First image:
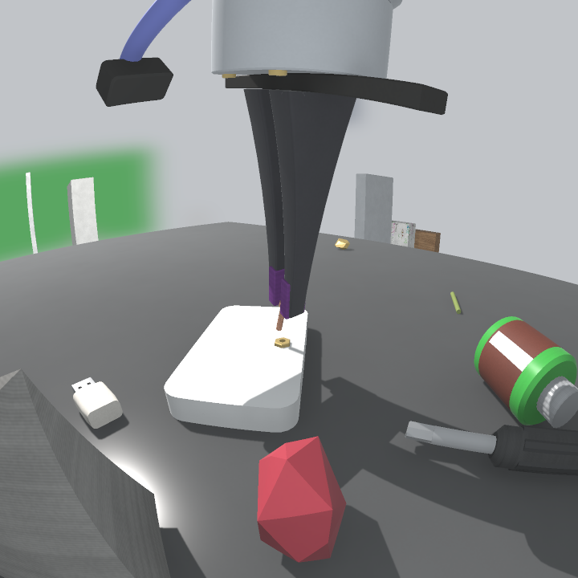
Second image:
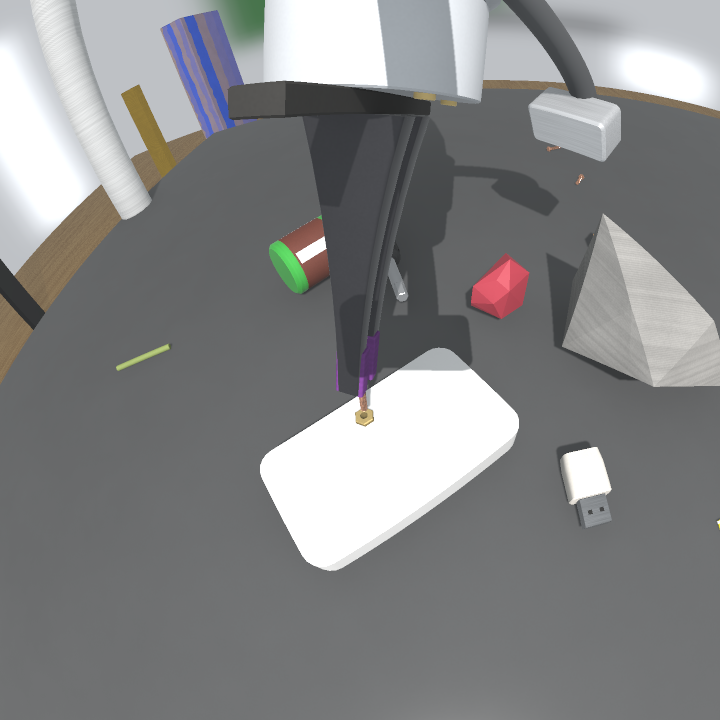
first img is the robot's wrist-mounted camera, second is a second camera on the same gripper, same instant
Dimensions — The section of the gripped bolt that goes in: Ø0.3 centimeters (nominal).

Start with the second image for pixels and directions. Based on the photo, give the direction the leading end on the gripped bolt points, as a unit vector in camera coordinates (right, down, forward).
[0.10, 0.82, 0.57]
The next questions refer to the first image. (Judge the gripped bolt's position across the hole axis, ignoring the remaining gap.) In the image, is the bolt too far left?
Yes
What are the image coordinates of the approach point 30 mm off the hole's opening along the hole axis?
[281, 285]
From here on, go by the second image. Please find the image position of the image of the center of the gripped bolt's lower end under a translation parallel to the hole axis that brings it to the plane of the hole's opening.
[367, 417]
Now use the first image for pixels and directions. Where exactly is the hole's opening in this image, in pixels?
[282, 340]
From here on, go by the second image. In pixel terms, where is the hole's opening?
[363, 415]
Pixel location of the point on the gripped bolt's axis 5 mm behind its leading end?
[363, 400]
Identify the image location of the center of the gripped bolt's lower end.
[364, 409]
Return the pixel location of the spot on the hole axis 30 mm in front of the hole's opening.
[347, 375]
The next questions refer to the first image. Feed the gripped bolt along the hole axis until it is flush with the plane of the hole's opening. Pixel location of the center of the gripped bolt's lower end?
[279, 341]
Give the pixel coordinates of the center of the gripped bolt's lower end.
[278, 329]
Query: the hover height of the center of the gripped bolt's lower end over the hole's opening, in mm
7.0
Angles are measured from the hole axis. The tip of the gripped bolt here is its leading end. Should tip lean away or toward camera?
toward
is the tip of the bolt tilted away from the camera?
yes
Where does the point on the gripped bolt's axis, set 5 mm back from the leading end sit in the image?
[280, 321]
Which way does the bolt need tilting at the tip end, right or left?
Right
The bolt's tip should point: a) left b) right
b
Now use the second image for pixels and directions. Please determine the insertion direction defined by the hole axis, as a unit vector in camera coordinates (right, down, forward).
[0.20, 0.60, 0.77]
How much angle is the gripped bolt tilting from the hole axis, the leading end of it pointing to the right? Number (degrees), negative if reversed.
-10.4
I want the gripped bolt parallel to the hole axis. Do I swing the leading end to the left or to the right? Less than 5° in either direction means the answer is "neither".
Right
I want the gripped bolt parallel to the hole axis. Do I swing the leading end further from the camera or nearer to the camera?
Further
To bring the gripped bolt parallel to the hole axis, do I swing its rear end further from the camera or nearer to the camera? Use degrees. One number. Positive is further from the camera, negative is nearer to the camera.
-14.8
